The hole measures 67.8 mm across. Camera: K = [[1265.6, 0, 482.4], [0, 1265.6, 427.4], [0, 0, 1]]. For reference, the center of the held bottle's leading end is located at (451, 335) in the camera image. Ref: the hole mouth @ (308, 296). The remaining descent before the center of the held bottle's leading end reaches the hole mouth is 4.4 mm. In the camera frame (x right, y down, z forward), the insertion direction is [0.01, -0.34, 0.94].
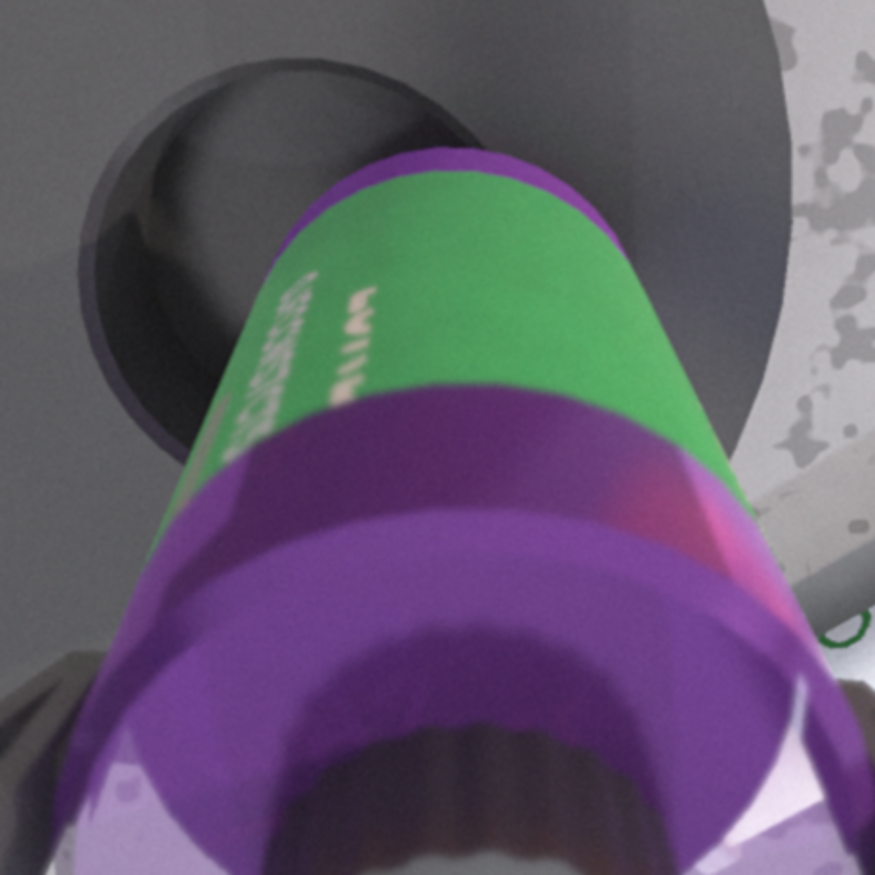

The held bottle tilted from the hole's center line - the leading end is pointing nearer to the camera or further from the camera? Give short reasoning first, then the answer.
If it were straight, the held bottle would be seen about 16° from end-on
It's seen about 20° from end-on
Its back end leans 20 - 16 = 4° further from the camera, so its leading end points nearer to the camera
Answer: Nearer
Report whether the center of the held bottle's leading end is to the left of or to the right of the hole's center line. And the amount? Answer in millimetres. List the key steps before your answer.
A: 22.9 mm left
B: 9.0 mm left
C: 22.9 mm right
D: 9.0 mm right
Leading end at (451, 335), hole at (308, 296)
Gap along the axis ≈ 4.4 mm
Pushed straight in, it lands at (452, 327)
Its miss has a component of 146.7 px to the right
Scale that way ≈ 6.42 px/mm
Offset = 146.7 / 6.42 = 22.9 mm
Answer: C
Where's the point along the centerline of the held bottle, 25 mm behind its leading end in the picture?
(453, 397)
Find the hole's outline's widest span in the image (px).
440 px
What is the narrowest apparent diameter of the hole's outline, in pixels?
416 px
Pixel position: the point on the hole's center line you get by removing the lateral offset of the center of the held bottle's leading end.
(304, 303)
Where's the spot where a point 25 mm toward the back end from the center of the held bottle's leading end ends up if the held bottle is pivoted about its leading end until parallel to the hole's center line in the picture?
(445, 385)
